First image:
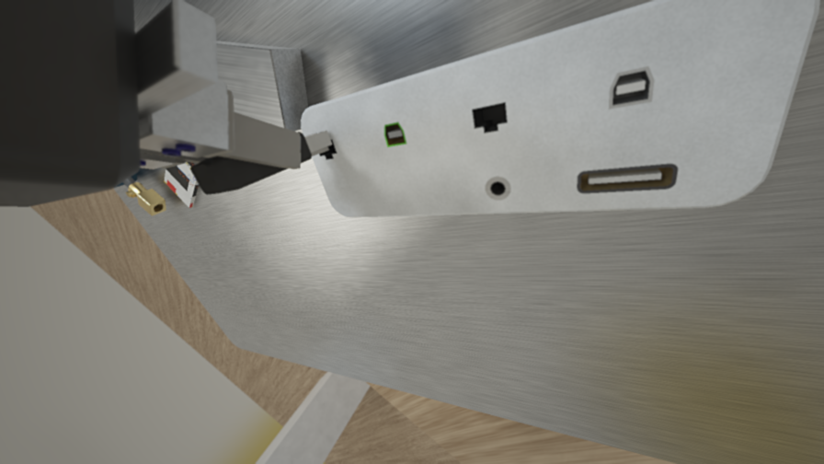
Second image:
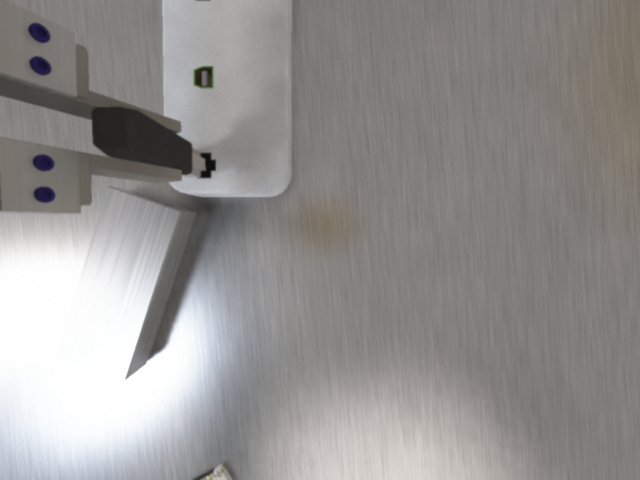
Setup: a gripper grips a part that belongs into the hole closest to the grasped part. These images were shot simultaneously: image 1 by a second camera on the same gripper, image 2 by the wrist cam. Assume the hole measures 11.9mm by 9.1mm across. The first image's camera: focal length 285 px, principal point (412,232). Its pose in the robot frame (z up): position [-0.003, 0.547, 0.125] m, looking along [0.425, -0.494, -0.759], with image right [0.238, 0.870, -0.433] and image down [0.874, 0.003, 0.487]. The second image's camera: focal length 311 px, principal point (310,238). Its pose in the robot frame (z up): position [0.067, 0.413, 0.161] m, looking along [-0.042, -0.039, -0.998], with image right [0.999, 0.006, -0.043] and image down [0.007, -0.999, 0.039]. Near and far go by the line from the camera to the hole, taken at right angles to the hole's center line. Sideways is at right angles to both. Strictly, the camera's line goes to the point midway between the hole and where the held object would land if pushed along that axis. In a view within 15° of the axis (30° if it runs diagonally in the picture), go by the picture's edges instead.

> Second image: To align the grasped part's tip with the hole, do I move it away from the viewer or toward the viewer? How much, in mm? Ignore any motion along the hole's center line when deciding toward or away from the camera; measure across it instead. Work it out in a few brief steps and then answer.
The second image: tip at (193,165), hole at (204,165)
The first image: tip at (321,139), hole at (325,148)
Let g be the gap along the axis, d the offset away from the second image's camera, and s the offset downward in the second image
s ≈ 2.0 mm
In the second image it looks 4.1 mm out along the axis: 0.4 g + 0.92 d - 0.01 s = 4.1
In the first image it looks 0.2 mm out along the axis: 0.7 g - 0.39 d + 0.6 s = 0.2
Solving: g = 0.9 mm, d = 4.1 mm
=> 4.1 mm toward

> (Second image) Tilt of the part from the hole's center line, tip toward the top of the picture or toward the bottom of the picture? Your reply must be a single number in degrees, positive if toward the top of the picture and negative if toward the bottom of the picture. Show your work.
Tip at (193,165)
50 mm back along its center line: (124,134)
If it were straight, that would be at (124,132)
The difference has a component of 1.2 px toward the bottom of the picture
At about 3.32 px/mm, that's 1.2 / 3.32 = 0.4 mm
Its tail end leans asin(0.4 / 50) = 0° that way
=> 0

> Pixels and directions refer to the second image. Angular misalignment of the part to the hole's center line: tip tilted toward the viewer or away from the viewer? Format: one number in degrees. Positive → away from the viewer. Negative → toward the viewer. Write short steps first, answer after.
If it were straight, the part would be seen about 25° from end-on
It's seen about 25° from end-on
Its tail end leans 25 - 25 = 0°
=> 0
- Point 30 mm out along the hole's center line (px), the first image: (277,167)
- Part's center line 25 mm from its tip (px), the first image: (280,153)
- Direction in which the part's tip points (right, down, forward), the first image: [0.44, -0.49, 0.75]
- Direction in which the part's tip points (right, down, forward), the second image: [0.04, -0.05, 1.00]
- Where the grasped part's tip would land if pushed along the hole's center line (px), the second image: (194,165)
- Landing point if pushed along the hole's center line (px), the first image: (322,138)
